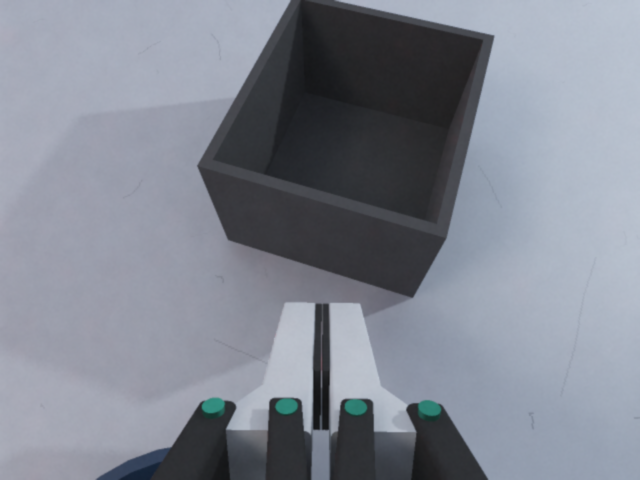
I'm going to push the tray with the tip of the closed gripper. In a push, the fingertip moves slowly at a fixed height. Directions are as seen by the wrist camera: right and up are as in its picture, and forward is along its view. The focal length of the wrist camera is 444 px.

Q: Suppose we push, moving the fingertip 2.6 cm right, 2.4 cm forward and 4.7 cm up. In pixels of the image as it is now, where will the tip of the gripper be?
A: (392, 188)

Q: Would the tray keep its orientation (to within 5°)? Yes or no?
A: No
